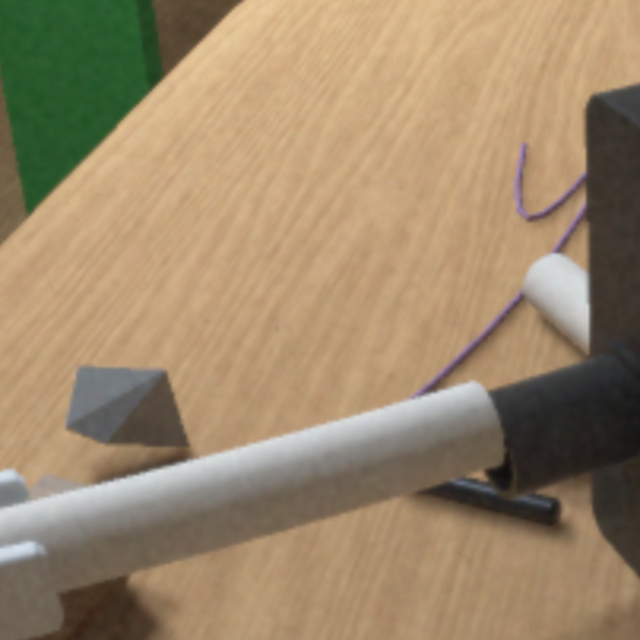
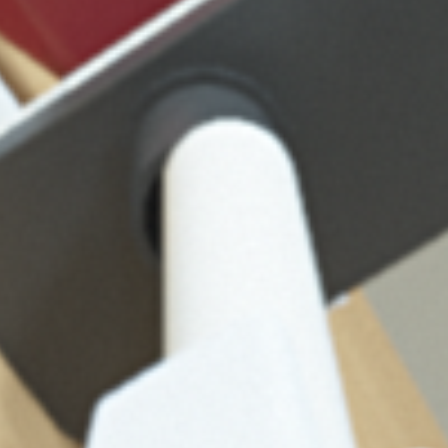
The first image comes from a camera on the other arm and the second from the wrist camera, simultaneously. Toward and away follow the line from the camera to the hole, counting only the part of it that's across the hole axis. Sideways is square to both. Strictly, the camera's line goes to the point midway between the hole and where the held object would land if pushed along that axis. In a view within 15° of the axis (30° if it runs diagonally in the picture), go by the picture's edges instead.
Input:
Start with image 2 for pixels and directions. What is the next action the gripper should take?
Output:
Move the grasped part 2.9 mm left and 4.0 mm away from the camera. Then push it straight in.
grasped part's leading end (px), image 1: (485, 423)
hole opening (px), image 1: (491, 447)
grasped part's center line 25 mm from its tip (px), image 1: (362, 460)
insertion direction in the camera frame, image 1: [0.90, -0.19, 0.39]
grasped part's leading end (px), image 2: (229, 186)
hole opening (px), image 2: (210, 216)
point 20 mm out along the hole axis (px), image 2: (213, 266)
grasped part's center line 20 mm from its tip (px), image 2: (234, 234)
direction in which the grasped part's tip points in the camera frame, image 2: [-0.07, -0.45, 0.89]
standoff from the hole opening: 0.1 mm
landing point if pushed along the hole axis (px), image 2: (229, 185)
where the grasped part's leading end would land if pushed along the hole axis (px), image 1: (486, 423)
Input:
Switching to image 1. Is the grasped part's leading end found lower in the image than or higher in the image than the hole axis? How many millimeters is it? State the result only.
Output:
4.8 mm higher
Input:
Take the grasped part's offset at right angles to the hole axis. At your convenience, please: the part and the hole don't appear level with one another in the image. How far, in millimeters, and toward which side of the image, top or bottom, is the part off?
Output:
Toward the top, 4.8 mm
